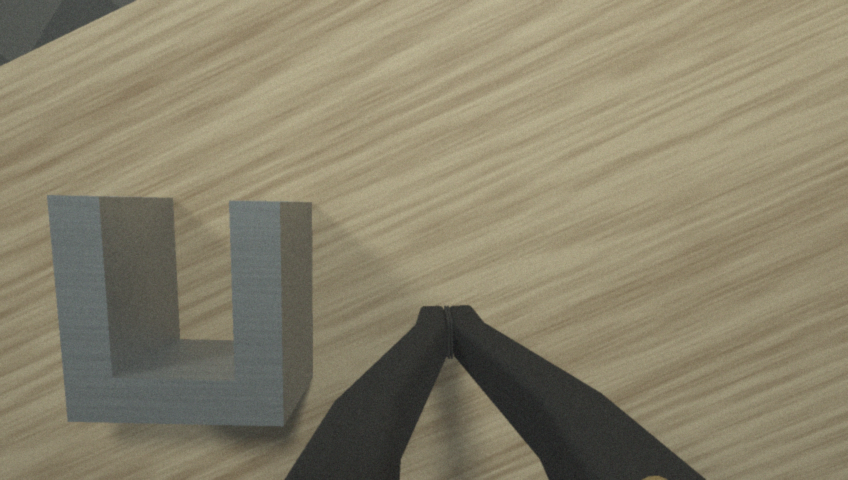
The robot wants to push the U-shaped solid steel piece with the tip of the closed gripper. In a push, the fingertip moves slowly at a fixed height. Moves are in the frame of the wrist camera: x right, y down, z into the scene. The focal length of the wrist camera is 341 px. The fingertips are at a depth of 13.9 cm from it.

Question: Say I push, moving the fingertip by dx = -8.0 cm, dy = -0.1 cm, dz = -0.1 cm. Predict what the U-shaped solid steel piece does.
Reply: It slides along with almost no turn.

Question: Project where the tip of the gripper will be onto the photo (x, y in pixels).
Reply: (249, 321)
